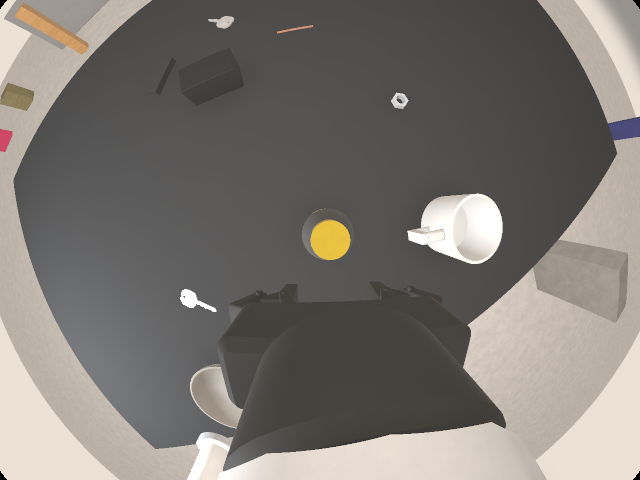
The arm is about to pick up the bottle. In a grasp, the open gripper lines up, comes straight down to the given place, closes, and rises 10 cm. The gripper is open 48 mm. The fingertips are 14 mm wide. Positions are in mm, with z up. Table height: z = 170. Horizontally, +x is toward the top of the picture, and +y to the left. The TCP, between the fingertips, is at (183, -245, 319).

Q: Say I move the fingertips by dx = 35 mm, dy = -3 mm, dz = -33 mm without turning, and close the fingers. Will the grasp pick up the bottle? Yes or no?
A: Yes

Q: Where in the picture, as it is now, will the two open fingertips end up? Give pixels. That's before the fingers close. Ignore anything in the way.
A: (304, 237) and (365, 235)

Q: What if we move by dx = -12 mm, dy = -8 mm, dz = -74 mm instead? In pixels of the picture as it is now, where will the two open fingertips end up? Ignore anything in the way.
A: (312, 280) and (361, 279)

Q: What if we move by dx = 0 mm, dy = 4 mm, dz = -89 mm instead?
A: (300, 265) and (347, 263)

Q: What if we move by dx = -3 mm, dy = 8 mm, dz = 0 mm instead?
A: (285, 297) and (356, 296)

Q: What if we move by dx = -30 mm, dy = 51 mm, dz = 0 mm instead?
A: (230, 330) and (294, 332)

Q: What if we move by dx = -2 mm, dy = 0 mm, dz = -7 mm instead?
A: (298, 293) and (366, 291)

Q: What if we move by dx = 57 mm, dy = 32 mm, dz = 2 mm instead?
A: (247, 209) and (321, 207)

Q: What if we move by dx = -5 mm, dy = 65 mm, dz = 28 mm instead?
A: (191, 311) and (264, 315)

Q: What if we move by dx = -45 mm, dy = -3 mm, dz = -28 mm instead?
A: (305, 333) and (362, 330)
